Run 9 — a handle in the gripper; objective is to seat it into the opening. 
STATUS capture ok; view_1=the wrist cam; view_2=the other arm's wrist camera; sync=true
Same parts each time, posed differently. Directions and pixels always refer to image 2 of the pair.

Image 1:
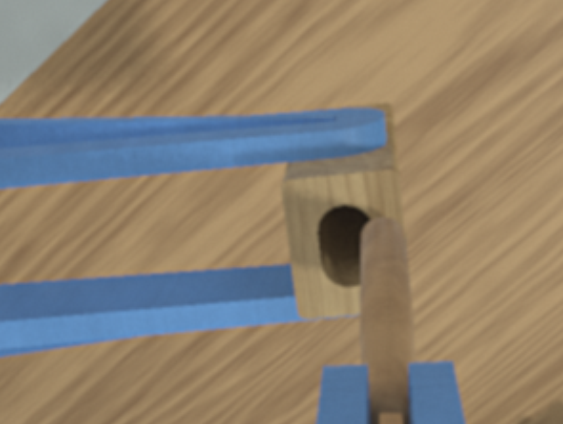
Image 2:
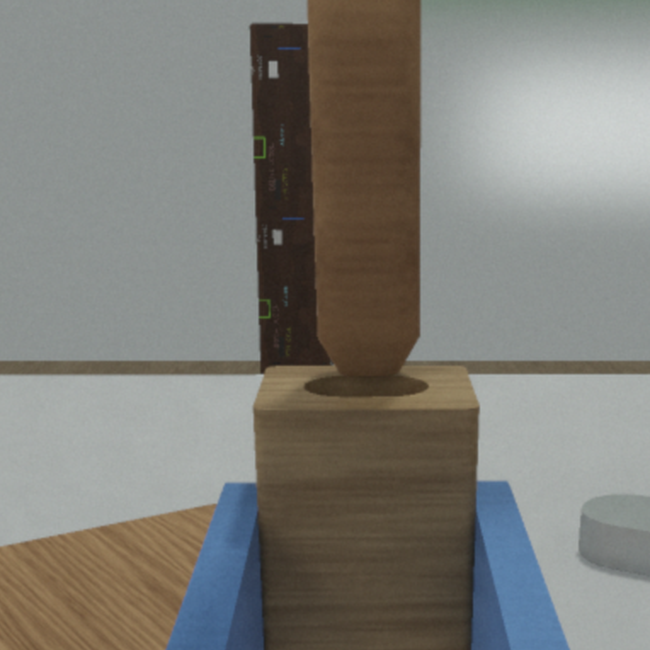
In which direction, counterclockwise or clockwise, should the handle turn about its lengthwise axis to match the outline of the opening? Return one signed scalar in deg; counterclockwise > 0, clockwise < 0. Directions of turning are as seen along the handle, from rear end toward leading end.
4

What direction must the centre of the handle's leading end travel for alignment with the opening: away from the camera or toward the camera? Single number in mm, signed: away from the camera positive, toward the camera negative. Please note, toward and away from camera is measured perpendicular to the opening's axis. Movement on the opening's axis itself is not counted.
-5.7

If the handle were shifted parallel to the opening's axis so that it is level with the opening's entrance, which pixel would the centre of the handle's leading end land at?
(369, 373)

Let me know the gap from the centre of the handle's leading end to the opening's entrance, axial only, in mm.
0.2 mm

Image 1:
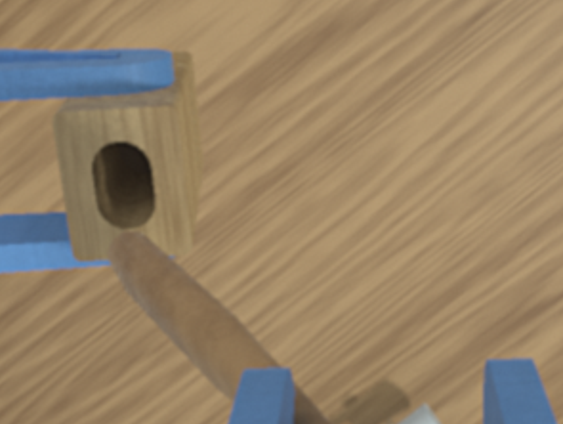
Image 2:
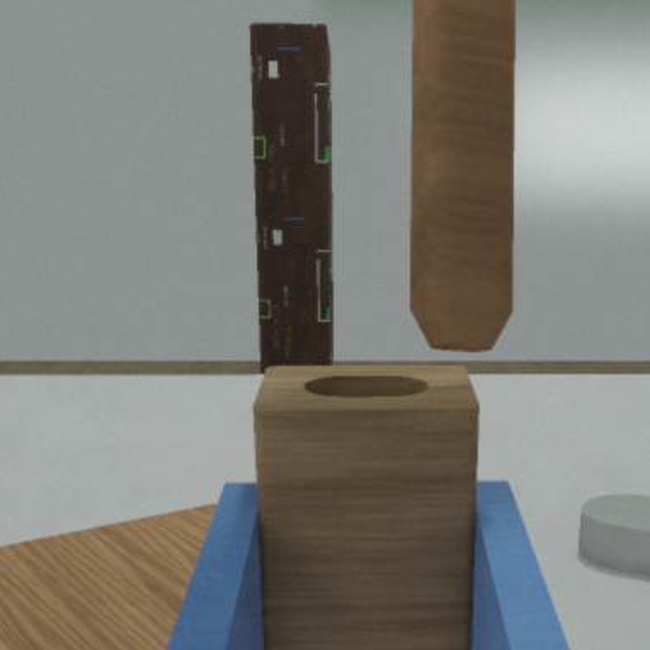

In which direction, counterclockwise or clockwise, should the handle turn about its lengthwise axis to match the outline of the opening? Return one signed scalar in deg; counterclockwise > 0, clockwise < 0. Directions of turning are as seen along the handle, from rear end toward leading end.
-21

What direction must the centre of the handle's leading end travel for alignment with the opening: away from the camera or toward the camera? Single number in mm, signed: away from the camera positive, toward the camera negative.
-0.5

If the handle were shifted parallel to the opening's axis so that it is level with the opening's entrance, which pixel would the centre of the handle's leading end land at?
(460, 385)

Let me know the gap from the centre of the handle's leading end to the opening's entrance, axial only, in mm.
4.1 mm

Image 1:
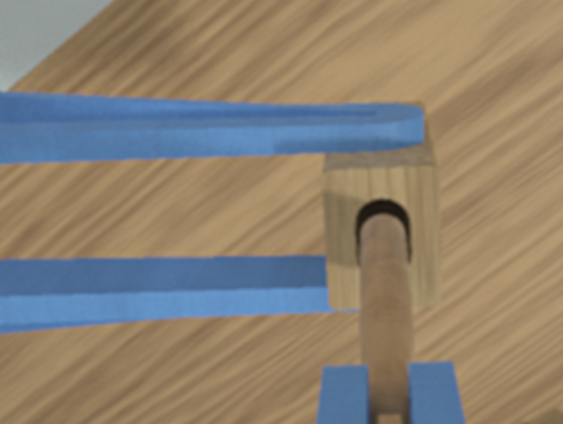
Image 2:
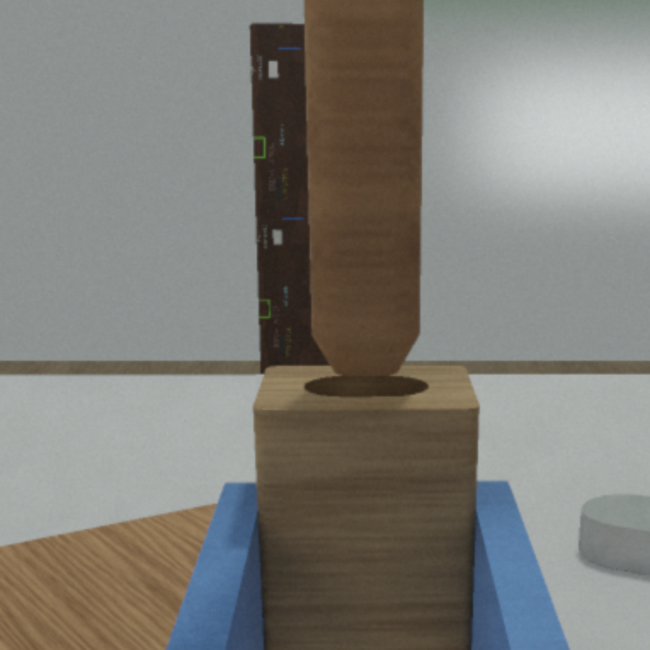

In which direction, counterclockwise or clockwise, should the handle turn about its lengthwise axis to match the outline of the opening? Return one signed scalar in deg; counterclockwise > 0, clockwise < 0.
0

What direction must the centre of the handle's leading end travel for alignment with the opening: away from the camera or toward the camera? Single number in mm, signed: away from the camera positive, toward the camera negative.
0.0

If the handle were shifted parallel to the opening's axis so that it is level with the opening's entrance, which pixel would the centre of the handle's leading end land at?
(366, 385)

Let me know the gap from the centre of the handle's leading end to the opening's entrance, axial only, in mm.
1.6 mm

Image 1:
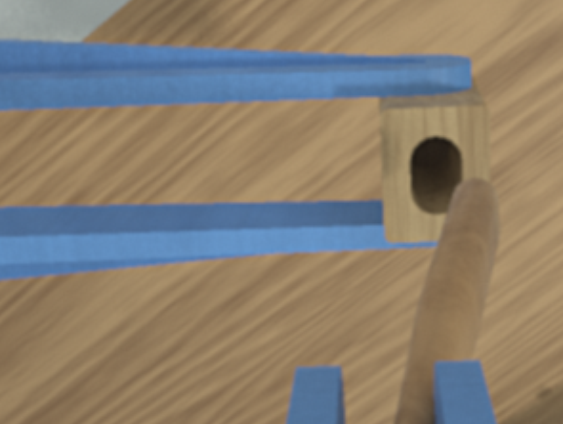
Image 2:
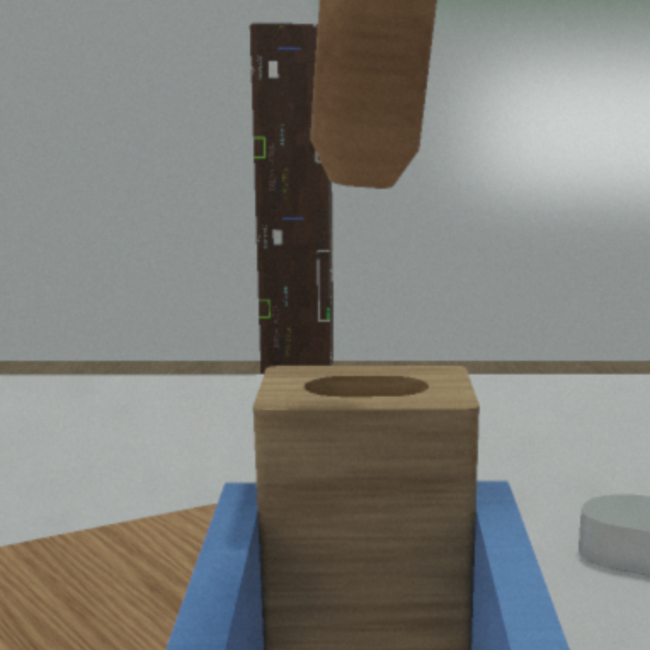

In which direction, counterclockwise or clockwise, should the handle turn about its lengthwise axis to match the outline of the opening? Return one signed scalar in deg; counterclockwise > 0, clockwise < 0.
-5

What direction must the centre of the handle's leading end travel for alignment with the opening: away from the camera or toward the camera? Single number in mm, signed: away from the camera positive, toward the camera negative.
-5.6

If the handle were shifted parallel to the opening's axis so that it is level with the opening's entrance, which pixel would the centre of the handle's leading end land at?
(363, 373)

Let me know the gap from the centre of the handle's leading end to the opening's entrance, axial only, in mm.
20.6 mm

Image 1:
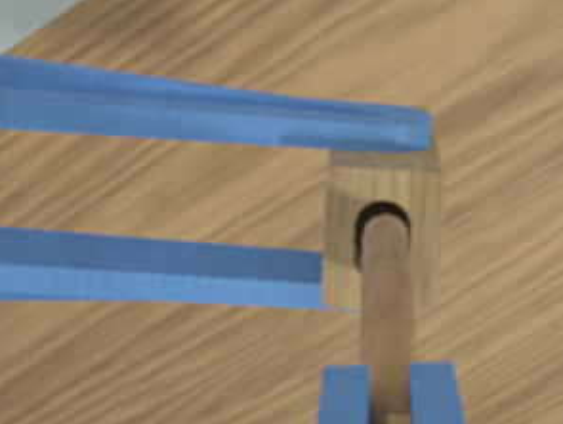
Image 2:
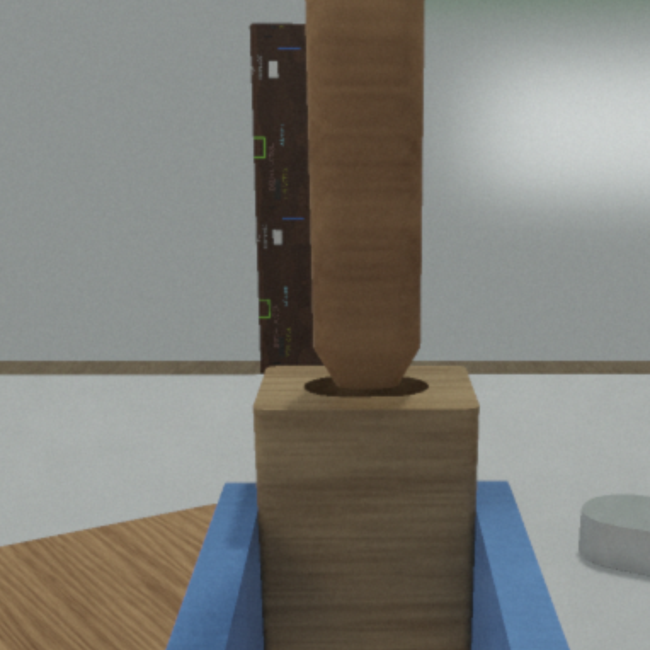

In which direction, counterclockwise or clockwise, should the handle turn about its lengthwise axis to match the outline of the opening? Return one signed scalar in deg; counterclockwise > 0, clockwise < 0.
0

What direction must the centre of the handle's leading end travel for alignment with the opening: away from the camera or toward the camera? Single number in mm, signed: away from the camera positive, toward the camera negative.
-0.4

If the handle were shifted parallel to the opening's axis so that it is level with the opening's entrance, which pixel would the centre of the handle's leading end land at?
(367, 385)

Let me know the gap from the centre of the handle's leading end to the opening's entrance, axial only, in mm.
0.2 mm

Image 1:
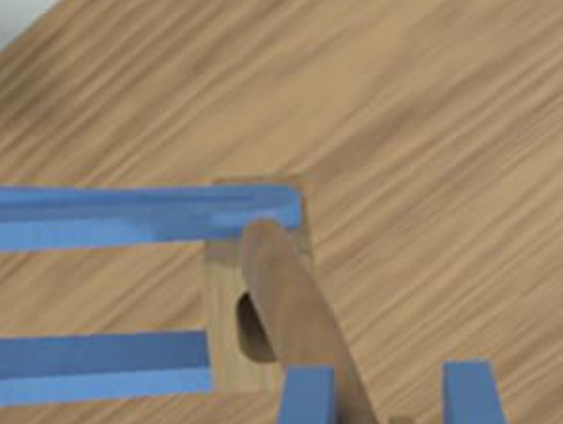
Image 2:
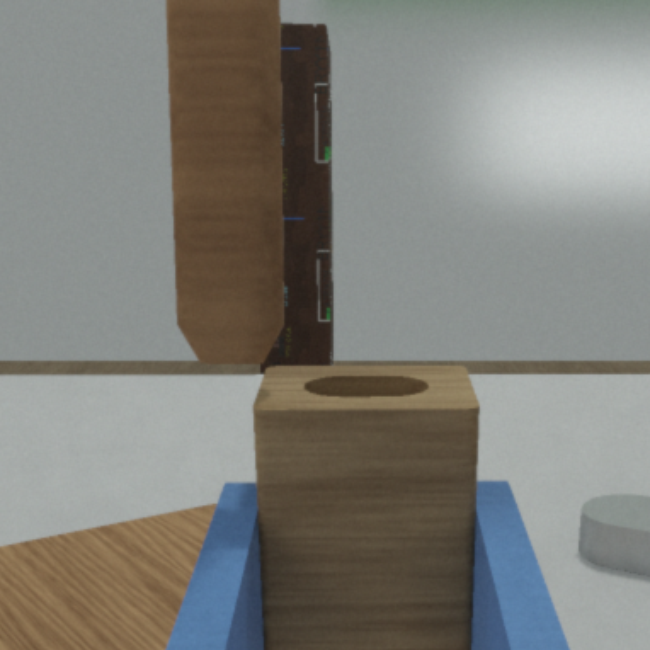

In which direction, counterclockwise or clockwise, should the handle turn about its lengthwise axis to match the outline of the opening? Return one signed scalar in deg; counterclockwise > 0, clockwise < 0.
8

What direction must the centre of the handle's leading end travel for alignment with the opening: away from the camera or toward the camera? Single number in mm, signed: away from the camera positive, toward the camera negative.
-1.4

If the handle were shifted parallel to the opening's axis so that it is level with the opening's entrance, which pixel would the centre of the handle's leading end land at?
(232, 385)

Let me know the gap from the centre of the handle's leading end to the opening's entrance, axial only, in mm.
2.5 mm
